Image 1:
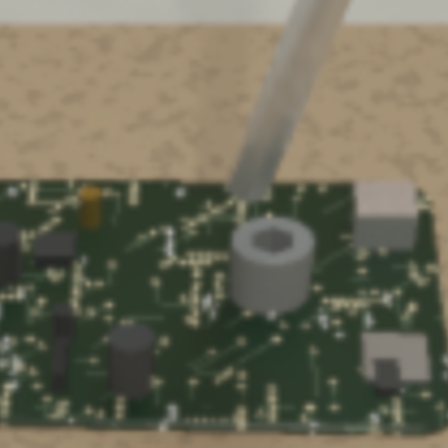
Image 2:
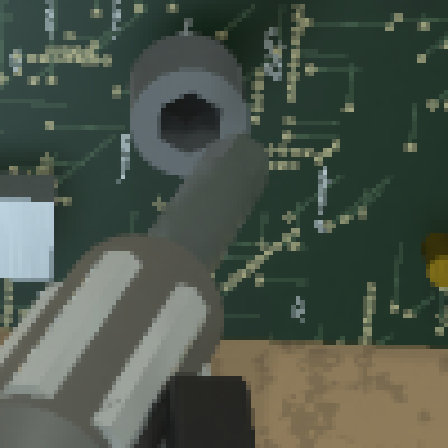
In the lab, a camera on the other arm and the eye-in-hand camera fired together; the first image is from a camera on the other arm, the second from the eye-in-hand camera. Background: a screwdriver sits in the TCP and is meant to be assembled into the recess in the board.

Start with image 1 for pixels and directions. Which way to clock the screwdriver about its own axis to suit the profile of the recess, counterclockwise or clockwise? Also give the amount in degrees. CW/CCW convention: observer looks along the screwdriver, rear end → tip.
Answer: 0 degrees

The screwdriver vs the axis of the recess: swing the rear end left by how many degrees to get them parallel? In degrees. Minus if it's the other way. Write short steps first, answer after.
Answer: Tip at (245, 189)
30 mm back along its center line: (311, 27)
If it were straight, that would be at (257, 2)
The difference has a component of 56.5 px right
At about 7.43 px/mm, that's 56.5 / 7.43 = 7.6 mm
Its rear end leans asin(7.6 / 30) = 15° that way, so its tip points left
Answer: 15

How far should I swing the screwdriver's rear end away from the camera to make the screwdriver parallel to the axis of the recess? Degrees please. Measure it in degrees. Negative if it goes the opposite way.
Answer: 8
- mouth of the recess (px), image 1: (272, 240)
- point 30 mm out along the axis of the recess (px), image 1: (286, 62)
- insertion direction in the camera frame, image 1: [0.05, 0.68, 0.73]
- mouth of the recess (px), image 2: (189, 123)
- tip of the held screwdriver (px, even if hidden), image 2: (239, 162)
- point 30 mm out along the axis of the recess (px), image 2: (203, 260)
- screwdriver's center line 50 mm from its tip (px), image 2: (130, 331)
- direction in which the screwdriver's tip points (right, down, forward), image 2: [0.26, -0.24, 0.93]
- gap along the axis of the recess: 9.3 mm
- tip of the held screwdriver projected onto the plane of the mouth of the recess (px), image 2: (234, 122)
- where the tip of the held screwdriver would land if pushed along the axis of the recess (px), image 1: (242, 241)
